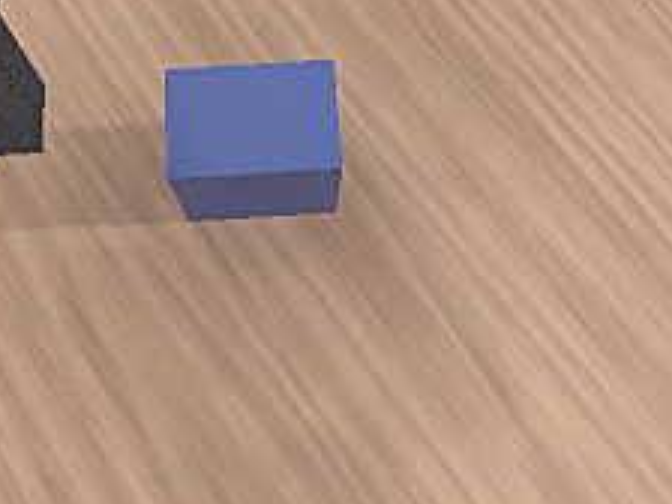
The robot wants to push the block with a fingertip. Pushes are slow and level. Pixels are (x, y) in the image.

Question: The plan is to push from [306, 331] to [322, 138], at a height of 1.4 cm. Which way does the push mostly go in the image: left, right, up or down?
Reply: up

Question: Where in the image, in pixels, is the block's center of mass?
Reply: [256, 146]

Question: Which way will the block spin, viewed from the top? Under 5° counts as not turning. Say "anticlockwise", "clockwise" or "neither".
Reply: anticlockwise
